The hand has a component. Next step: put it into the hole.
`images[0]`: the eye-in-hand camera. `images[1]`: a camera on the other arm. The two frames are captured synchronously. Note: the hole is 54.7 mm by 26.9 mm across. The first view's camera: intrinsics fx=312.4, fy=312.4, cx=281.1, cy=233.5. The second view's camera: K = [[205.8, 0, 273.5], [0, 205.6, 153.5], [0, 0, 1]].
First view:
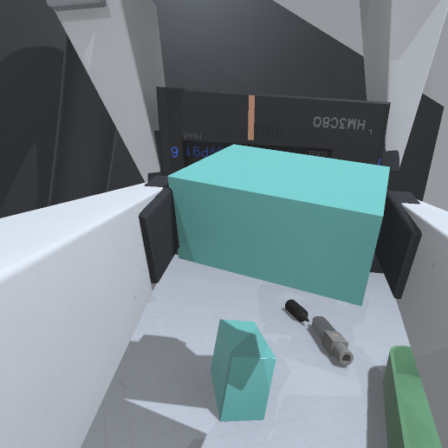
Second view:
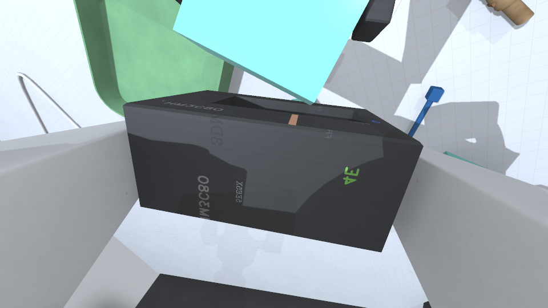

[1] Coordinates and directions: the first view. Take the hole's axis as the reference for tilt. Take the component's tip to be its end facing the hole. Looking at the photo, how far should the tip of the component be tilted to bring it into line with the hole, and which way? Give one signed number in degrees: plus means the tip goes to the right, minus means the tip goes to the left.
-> -20.3°

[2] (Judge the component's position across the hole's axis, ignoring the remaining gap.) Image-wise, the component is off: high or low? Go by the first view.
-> Low

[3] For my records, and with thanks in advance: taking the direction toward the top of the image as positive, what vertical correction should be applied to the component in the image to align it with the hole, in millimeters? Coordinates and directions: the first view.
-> +1 mm

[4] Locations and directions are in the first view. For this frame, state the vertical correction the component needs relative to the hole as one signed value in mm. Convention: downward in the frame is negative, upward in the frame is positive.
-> +1 mm

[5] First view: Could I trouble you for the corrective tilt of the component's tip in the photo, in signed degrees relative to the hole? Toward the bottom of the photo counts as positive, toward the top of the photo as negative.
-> +8.2°

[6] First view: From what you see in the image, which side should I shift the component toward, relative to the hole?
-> The left

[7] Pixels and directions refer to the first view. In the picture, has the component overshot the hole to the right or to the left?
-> It has overshot to the right.

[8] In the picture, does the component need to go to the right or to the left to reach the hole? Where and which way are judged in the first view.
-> It needs to go to the left.
